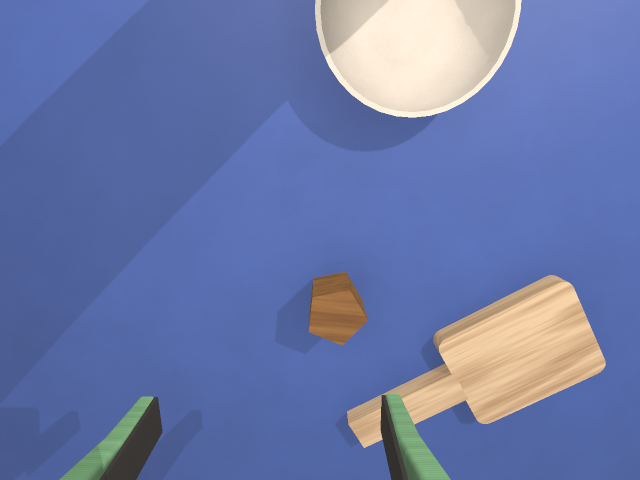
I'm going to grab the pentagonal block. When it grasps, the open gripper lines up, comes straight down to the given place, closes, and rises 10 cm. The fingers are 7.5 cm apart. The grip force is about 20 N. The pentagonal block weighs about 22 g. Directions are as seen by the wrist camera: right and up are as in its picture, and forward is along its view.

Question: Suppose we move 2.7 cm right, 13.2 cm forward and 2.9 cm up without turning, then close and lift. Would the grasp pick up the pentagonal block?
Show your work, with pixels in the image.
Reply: Open fingertips: (281, 282) and (387, 281)
Their height above the table: 1.2 cm
Way in: clear.
The fingers overlap it by 2.4 cm from their tips.
Width at the pads: 2.9 cm
Once gripped, the pads press on it about 20° from head-on.
Weight: about 22 g
Center of mass: (335, 305), 1.5 cm horizontally from the middle of where it's gripped
The pads can hold that.
Answer: Yes.
